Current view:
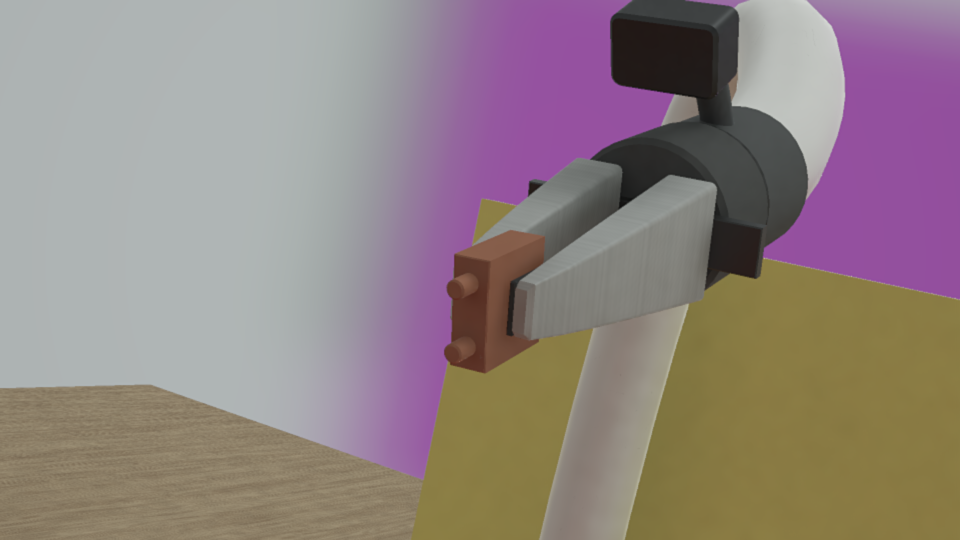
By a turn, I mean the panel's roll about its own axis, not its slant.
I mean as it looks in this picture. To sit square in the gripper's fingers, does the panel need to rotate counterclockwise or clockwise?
clockwise
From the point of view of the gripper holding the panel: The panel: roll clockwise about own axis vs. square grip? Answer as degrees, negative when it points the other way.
1.7
